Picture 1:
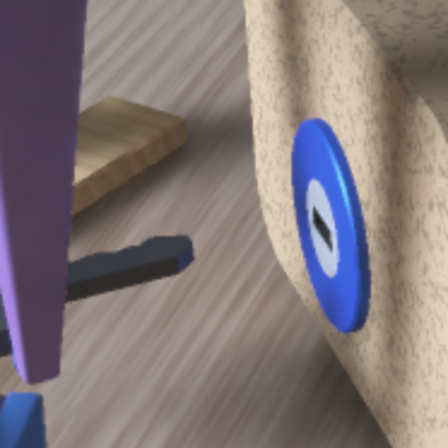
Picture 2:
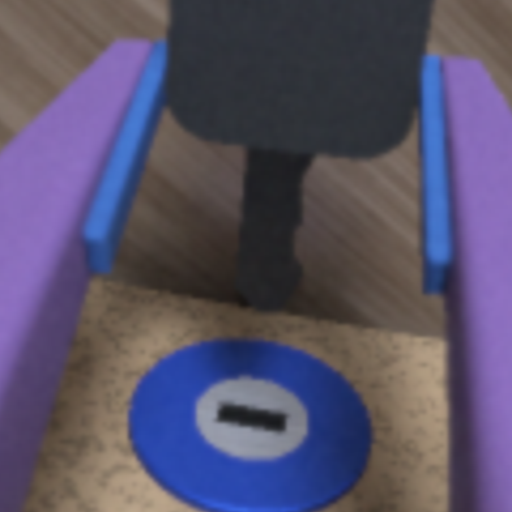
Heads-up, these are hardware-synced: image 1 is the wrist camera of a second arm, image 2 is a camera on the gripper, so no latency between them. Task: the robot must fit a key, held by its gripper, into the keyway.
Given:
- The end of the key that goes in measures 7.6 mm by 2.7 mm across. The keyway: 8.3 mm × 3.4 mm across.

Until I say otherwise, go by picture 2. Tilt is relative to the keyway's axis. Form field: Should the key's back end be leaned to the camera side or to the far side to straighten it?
The back end should be leaned 2° to the camera side.
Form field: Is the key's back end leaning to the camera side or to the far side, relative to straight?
The back end leans 2° to the far side.
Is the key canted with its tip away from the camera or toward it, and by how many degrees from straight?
Tip toward the camera, 2°
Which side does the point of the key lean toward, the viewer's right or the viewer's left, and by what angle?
The viewer's right, 3°
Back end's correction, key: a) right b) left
a
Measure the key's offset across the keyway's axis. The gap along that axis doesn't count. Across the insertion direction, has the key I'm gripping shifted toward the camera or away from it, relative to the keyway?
It has shifted toward the camera.
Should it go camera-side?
No.
